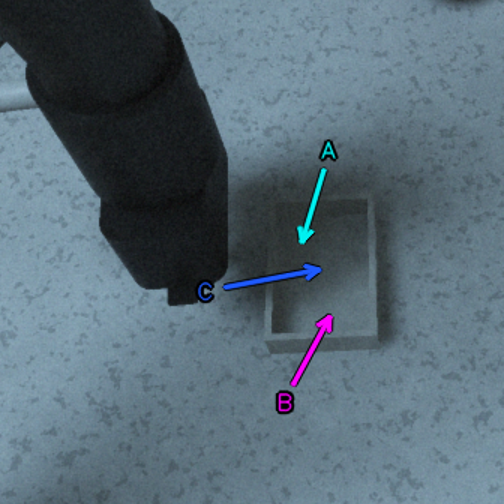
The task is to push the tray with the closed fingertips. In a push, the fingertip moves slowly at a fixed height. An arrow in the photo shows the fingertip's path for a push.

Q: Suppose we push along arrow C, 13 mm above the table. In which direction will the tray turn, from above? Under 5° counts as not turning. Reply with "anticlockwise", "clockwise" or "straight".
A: straight
